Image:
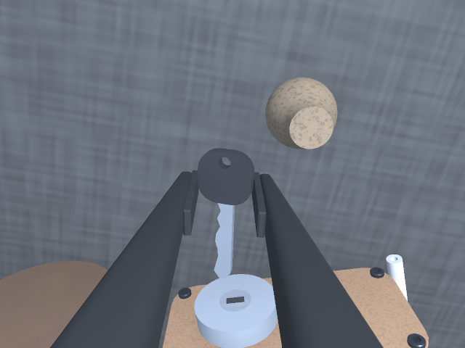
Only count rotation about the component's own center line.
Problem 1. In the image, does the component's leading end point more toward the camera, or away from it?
away

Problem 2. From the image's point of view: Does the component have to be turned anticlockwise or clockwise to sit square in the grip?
anticlockwise

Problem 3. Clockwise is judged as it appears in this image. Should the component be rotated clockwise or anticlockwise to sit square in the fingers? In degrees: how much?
16° anticlockwise
